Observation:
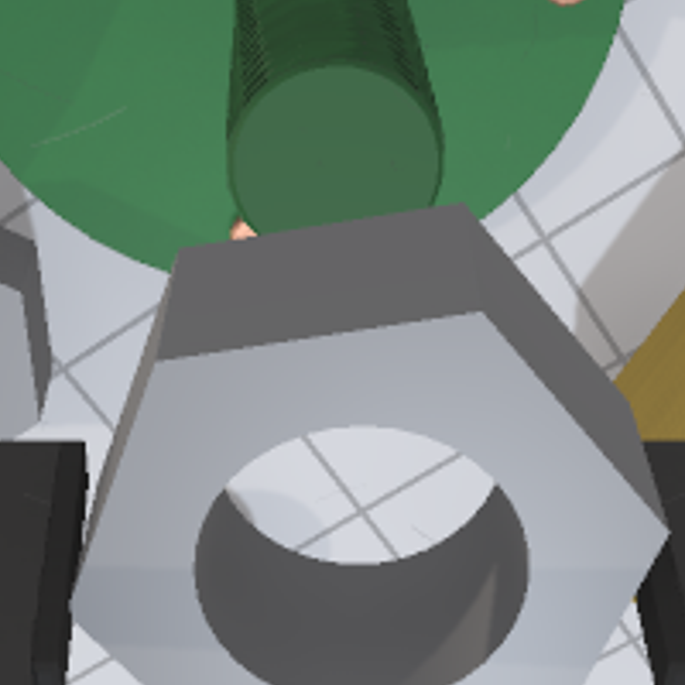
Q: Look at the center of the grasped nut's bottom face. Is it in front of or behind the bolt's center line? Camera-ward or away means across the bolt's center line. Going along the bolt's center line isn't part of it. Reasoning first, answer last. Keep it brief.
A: Leading end at (358, 440), bolt at (336, 168)
Gap along the axis ≈ 42.3 mm
Pushed straight on, it lands at (336, 214)
Its miss has a component of 46.1 px away from the viewer
Scale that way ≈ 10.69 px/mm
Offset = 46.1 / 10.69 = 4.3 mm
Answer: Behind

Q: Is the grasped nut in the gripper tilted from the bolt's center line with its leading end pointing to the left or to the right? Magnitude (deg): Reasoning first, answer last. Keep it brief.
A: Leading end at (358, 440)
10 mm back along its center line: (359, 514)
If it were straight, that would be at (365, 514)
The difference has a component of 5.9 px to the left
At about 15.63 px/mm, that's 5.9 / 15.63 = 0.4 mm
Its rear end leans asin(0.4 / 10) = 2° that way, so its leading end points to the right
Answer: Right, 2 degrees

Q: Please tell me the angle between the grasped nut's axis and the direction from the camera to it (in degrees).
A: 29 degrees
